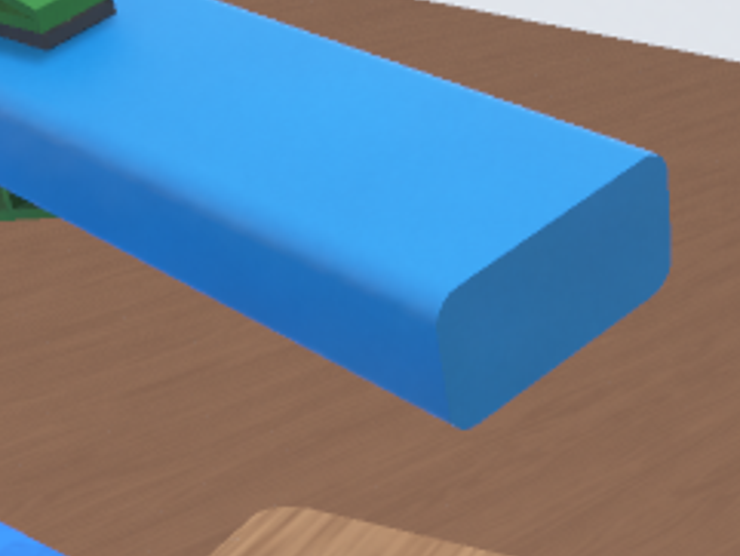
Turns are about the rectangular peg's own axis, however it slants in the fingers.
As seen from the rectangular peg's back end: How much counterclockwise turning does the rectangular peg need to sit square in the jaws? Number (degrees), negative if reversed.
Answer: 1

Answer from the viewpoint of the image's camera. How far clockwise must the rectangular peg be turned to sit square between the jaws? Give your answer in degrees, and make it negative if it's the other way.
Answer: 1

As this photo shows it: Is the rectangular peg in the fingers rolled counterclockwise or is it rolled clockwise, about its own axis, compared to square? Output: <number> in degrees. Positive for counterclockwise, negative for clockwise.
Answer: 1
